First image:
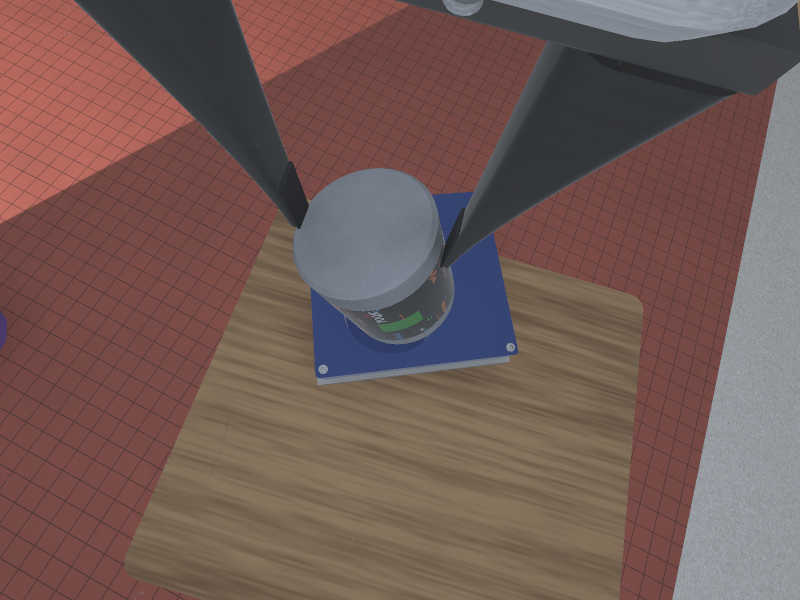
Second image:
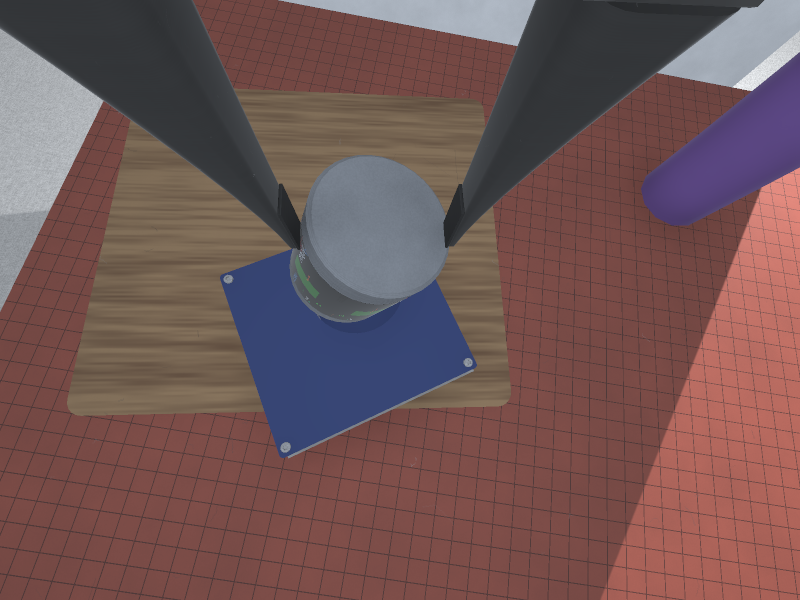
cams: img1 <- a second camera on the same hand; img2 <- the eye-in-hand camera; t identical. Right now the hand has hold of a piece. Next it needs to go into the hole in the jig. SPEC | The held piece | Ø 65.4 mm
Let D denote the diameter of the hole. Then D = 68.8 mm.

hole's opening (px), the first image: [391, 305]
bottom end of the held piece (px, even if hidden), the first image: [401, 293]
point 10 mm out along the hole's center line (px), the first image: [391, 302]
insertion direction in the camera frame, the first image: [-0.07, 0.26, 0.96]
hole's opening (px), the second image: [356, 286]
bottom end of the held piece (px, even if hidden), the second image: [344, 271]
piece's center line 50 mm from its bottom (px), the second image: [369, 241]
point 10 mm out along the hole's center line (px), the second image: [355, 281]
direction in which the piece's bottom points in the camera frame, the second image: [-0.39, 0.20, 0.90]
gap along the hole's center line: 34.1 mm
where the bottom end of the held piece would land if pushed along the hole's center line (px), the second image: [348, 286]
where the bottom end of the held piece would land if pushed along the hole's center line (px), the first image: [398, 306]
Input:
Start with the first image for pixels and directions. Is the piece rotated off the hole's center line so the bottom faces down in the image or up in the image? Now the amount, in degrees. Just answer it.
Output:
down, 7°
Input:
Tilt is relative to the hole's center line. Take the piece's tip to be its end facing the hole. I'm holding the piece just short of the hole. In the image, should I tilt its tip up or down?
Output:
Up
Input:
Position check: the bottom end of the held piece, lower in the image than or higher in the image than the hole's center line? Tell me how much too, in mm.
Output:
lower, 0.8 mm
